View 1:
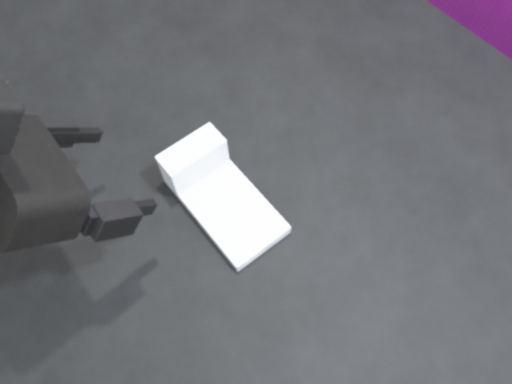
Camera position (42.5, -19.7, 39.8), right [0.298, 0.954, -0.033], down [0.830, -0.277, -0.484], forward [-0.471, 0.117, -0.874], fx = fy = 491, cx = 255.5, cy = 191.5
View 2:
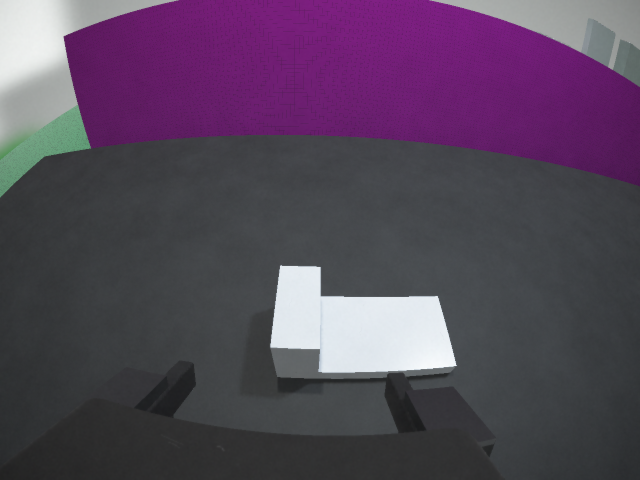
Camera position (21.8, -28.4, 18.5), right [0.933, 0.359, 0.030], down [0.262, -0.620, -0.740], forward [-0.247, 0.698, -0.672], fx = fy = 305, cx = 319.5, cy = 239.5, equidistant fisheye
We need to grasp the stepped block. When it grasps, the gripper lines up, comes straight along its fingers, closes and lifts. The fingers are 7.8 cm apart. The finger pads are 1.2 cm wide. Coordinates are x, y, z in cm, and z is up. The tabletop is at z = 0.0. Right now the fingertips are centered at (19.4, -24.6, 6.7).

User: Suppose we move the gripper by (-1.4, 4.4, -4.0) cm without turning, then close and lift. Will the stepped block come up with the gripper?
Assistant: Yes

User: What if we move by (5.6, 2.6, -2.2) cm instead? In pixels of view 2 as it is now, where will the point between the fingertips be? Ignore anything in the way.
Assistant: (420, 389)

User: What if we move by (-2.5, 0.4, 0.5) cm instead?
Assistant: (235, 348)

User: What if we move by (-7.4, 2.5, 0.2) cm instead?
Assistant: (179, 279)

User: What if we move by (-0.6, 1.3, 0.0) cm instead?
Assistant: (287, 353)

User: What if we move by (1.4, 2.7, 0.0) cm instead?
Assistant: (343, 341)

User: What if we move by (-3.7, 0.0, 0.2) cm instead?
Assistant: (209, 346)

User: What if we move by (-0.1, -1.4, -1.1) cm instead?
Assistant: (272, 419)

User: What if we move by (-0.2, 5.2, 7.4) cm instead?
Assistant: (338, 149)
